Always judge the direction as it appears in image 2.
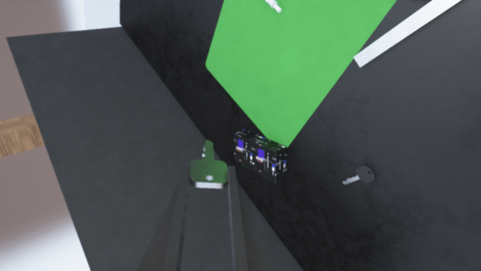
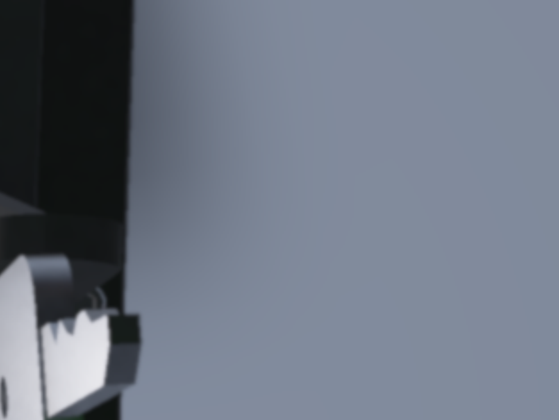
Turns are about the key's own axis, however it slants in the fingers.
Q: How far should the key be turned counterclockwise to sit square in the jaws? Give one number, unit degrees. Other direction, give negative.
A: -6
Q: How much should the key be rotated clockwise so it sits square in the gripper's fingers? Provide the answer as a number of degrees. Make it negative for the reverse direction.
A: 6
